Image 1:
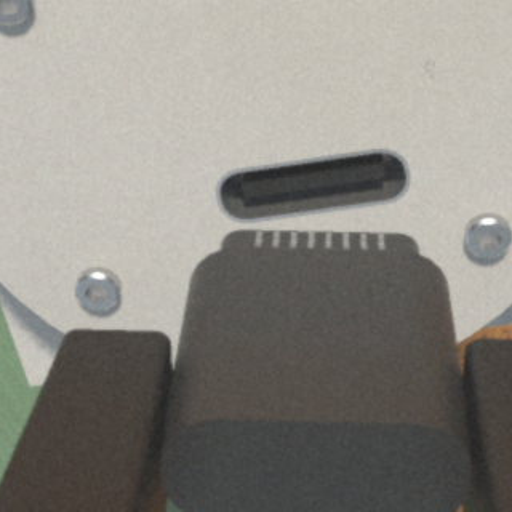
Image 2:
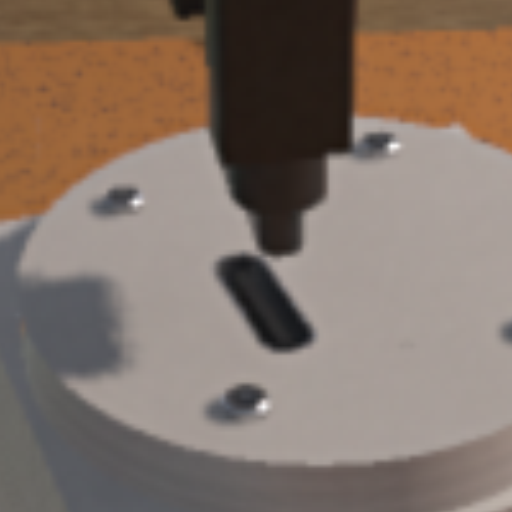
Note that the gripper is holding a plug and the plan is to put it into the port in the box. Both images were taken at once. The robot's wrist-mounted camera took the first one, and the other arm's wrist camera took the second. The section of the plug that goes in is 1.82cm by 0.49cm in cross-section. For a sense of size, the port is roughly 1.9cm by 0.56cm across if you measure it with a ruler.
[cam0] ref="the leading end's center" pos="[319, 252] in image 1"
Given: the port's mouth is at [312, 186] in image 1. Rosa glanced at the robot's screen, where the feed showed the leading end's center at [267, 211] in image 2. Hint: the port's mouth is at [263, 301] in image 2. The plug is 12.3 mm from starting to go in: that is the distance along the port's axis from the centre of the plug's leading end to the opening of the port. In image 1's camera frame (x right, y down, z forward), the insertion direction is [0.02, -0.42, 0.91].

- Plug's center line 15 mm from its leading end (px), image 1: [317, 361]
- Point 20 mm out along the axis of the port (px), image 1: [308, 309]
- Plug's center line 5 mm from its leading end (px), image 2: [267, 170]
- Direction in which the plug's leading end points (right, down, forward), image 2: [-0.02, 0.88, 0.47]
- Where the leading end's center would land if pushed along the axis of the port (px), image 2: [269, 304]
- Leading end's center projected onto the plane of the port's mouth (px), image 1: [321, 181]

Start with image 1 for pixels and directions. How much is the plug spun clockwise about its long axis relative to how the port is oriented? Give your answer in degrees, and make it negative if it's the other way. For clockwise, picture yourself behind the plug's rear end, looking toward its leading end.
11

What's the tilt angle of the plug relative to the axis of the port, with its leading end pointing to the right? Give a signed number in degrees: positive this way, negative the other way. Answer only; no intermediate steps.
0

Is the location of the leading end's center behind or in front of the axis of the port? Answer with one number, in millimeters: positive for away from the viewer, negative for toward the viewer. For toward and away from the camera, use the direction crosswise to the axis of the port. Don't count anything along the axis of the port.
-1

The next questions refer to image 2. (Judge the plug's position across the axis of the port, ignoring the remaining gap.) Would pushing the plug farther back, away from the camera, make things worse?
No

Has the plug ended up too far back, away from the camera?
No
